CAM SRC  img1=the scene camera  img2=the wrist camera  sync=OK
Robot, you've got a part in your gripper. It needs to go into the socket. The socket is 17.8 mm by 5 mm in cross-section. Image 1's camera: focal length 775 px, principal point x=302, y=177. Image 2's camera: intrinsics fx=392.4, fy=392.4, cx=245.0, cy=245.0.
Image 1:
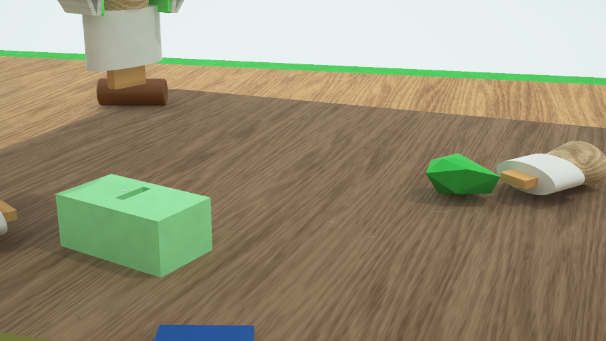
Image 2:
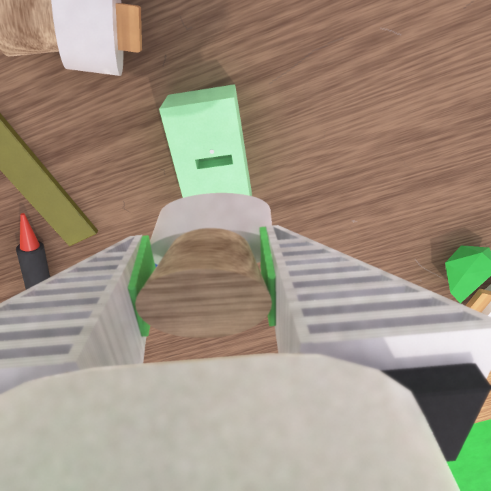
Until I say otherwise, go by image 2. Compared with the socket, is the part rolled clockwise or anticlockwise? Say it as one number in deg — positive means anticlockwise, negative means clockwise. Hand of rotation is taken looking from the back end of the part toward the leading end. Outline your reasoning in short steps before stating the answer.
Across its leading end, its midline runs from x=194, y=201 to x=238, y=198
Matched to the socket, that would run from x=194, y=203 to x=237, y=197
So it's rolled about 5° clockwise
=> -5

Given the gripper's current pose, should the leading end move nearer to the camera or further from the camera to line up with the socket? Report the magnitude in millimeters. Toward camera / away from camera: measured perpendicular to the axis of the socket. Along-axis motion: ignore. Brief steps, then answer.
Image 2: leading end at x=216, y=200, socket at x=214, y=161
Image 1: leading end at x=127, y=86, socket at x=133, y=193
Let g be the gap along the axis, d the offset away from image 2's camera, and s the offset to the right in image 2
s ≈ 3.2 mm
In image 2 it looks 13.7 mm out along the axis: 0.39 g + 0.92 d - 0.02 s = 13.7
In image 1 it looks 46.3 mm out along the axis: 0.94 g - 0.3 d + 0.15 s = 46.3
Solving: g = 47.1 mm, d = -5.0 mm
=> 5.0 mm further

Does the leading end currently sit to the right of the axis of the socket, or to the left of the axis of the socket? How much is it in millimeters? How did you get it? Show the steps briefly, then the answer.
Leading end at x=216, y=200, socket at x=214, y=161
Gap along the axis ≈ 47.0 mm
Pushed straight in, it lands at x=222, y=153
Its miss has a component of 6.6 px to the right
Scale that way ≈ 2.11 px/mm
Offset = 6.6 / 2.11 = 3.1 mm
=> 3.1 mm right

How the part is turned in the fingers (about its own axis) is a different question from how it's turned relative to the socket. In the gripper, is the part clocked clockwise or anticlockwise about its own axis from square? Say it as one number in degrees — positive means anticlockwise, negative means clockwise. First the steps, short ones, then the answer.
Across its leading end, its midline runs from x=194, y=201 to x=238, y=198
Square in the fingers, that would run from x=194, y=201 to x=238, y=199
So it's rolled about 1° anticlockwise
=> 1

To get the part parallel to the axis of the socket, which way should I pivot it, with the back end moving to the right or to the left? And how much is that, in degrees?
0°

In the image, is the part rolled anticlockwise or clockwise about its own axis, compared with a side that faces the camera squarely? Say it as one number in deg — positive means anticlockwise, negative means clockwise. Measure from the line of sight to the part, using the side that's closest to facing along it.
12
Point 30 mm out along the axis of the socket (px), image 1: x=128, y=127
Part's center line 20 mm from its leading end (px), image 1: x=124, y=39
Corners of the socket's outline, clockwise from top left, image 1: x=114, y=197, x=143, y=186, x=151, y=188, x=122, y=200
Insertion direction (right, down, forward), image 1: [0.00, 0.95, 0.32]
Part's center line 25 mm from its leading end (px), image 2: x=211, y=236
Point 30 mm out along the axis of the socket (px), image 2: x=209, y=190
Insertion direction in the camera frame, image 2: [0.00, -0.57, 0.82]
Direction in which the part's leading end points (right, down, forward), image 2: [0.00, -0.57, 0.82]
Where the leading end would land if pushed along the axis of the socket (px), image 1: x=134, y=188

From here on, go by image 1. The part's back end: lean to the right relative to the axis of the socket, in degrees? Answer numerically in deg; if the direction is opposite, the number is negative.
0

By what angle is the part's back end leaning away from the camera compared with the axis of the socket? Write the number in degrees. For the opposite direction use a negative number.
0
